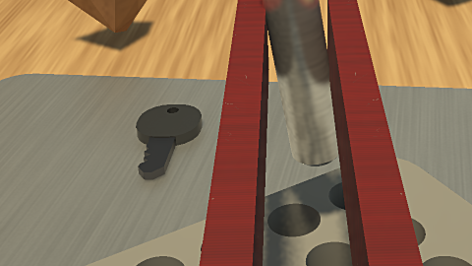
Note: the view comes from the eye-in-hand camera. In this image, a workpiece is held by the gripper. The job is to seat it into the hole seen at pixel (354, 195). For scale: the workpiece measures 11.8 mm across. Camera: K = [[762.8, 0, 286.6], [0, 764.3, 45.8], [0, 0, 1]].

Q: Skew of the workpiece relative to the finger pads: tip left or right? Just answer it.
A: Right
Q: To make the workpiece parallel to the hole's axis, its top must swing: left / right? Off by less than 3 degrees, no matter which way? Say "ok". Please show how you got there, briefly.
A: Tip at (318, 155)
30 mm back along its center line: (297, 38)
If it were straight, that would be at (313, 36)
The difference has a component of 16.5 px left
At about 4.7 px/mm, that's 16.5 / 4.7 = 3.5 mm
Its top leans asin(3.5 / 30) = 7° that way, so its tip points right
Final answer: Right
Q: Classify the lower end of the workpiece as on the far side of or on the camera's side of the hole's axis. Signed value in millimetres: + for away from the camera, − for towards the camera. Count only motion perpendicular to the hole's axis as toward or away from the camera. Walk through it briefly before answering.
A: Tip at (318, 155), hole at (354, 195)
Gap along the axis ≈ 16.0 mm
Pushed straight in, it lands at (320, 213)
Its miss has a component of 17.3 px towards the camera
Scale that way ≈ 2.51 px/mm
Offset = 17.3 / 2.51 = 6.9 mm
Final answer: -6.9
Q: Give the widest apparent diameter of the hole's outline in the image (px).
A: 51 px
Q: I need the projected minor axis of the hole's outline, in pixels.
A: 30 px
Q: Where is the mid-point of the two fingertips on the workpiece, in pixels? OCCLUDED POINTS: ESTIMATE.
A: (297, 31)
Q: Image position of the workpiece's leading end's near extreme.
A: (318, 166)
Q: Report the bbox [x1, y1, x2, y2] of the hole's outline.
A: [328, 180, 379, 210]
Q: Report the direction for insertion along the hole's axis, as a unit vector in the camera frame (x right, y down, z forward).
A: [0.05, 0.91, 0.42]
